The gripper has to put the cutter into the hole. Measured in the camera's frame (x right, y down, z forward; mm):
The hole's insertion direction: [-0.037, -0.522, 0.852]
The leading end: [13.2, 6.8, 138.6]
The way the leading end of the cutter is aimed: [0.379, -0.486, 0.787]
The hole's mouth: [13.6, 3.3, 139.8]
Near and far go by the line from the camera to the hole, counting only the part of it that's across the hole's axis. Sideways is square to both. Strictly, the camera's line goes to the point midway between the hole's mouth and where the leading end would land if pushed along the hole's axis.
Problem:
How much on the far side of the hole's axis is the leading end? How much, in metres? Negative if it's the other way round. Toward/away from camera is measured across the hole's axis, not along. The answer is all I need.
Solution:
0.002
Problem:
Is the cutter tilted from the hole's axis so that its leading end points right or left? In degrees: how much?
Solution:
24° right
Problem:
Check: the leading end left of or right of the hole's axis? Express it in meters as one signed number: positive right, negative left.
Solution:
-0.001
